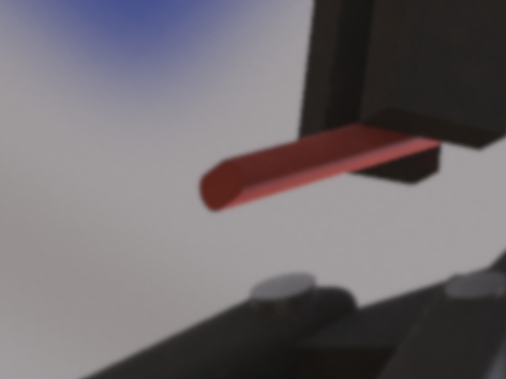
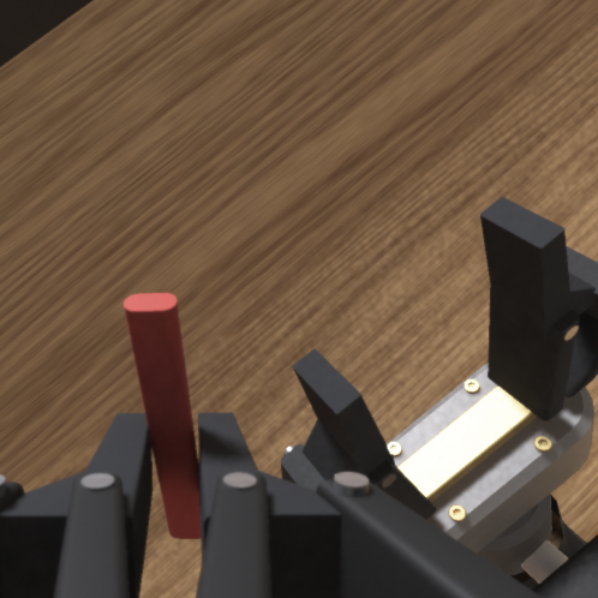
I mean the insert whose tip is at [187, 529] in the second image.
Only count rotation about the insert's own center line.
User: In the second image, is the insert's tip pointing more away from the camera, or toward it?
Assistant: Away

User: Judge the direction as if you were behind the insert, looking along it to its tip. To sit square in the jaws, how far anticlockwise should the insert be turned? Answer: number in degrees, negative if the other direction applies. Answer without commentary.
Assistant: 5
